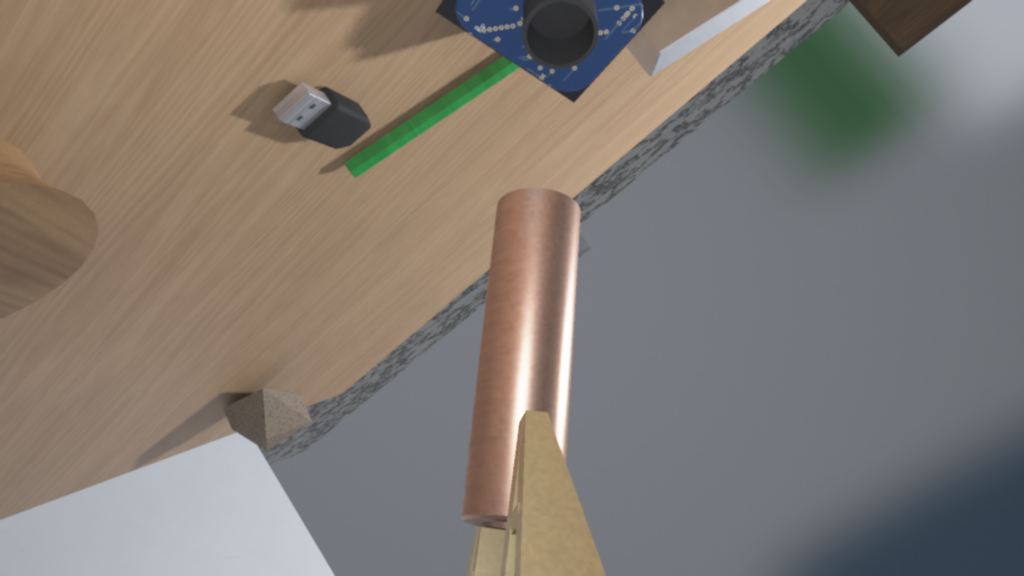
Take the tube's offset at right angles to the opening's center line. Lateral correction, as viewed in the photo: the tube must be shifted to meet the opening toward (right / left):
Right
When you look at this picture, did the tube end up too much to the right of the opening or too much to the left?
left
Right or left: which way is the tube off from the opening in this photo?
It's off to the left.
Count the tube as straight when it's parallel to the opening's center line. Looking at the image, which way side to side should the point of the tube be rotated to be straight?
Left
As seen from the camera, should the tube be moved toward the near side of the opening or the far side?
near
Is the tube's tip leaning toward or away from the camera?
It's leaning toward the camera.
